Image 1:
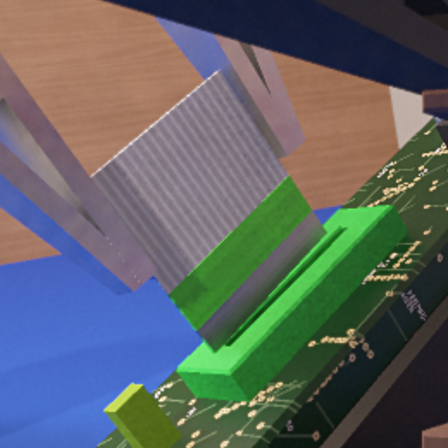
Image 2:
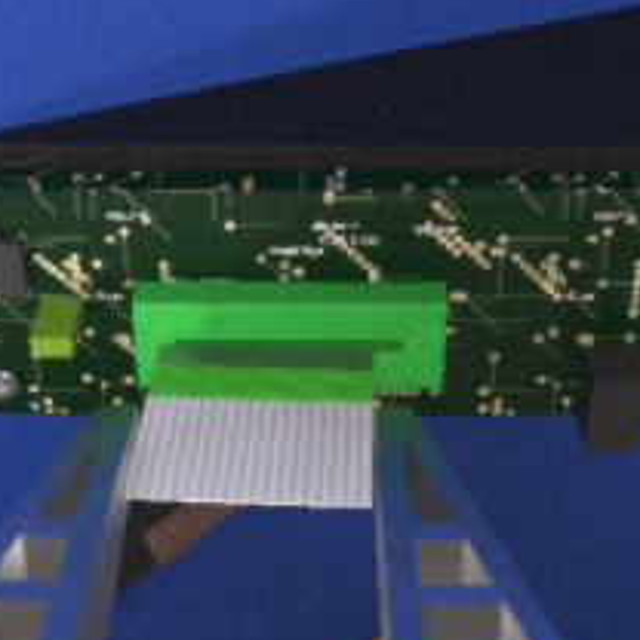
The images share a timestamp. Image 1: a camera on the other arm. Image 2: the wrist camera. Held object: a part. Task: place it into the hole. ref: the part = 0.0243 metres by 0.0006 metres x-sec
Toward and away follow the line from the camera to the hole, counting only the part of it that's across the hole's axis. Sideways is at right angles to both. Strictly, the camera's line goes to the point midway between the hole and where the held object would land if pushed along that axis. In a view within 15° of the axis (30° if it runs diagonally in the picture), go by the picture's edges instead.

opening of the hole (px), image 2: (289, 349)
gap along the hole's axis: 0.0006 m
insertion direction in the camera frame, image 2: [0.00, -0.47, 0.88]
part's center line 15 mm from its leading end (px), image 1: (208, 200)
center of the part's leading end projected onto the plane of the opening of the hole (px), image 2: (266, 346)
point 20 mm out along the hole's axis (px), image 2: (286, 459)
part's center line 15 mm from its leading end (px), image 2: (256, 430)

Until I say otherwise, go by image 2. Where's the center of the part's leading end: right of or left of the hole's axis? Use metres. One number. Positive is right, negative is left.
-0.0026
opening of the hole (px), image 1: (289, 281)
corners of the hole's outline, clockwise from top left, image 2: (177, 341), (402, 342), (402, 355), (177, 355)
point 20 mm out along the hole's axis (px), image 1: (209, 157)

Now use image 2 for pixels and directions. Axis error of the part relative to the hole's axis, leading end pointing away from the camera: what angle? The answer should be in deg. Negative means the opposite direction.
0

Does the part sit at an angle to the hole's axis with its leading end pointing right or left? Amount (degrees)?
2° right
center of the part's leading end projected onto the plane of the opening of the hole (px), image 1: (275, 293)
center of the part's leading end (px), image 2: (266, 349)
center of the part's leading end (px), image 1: (272, 290)

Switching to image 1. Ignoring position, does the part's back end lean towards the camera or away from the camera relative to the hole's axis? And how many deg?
1° towards
